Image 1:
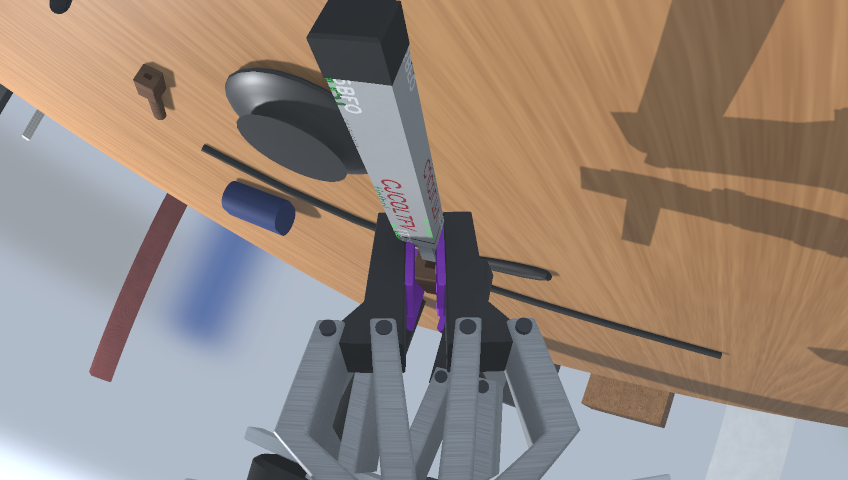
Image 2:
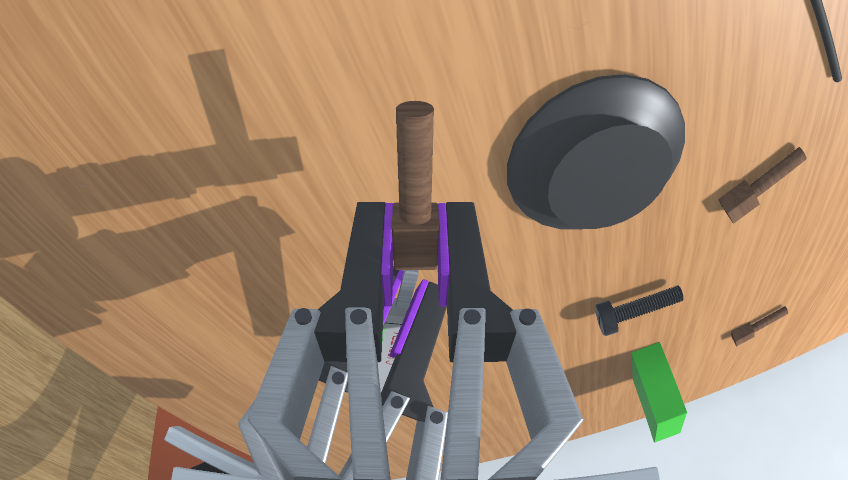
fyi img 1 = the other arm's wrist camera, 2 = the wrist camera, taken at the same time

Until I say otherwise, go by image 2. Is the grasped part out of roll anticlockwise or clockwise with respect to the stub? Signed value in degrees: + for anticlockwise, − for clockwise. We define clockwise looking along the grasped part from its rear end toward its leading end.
0.0
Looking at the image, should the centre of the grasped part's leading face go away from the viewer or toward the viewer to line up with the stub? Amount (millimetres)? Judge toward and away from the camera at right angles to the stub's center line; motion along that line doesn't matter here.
0.0 mm
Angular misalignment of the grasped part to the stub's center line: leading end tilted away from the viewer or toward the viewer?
away
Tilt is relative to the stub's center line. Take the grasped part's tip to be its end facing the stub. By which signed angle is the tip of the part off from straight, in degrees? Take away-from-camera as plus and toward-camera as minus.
+2.1°
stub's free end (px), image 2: (411, 270)
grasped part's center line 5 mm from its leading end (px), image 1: (435, 269)
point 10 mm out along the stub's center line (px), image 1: (432, 266)
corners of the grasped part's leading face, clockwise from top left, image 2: (395, 243), (436, 243), (437, 270), (394, 270)
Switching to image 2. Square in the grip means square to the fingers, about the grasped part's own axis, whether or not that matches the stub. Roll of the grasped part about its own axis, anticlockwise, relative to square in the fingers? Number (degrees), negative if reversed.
0.0
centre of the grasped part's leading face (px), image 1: (432, 264)
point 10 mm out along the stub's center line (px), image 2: (416, 252)
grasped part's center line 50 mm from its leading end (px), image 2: (414, 141)
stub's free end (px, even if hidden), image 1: (430, 258)
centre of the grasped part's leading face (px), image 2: (415, 256)
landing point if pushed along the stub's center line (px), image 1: (429, 258)
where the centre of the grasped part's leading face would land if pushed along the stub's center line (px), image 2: (412, 270)
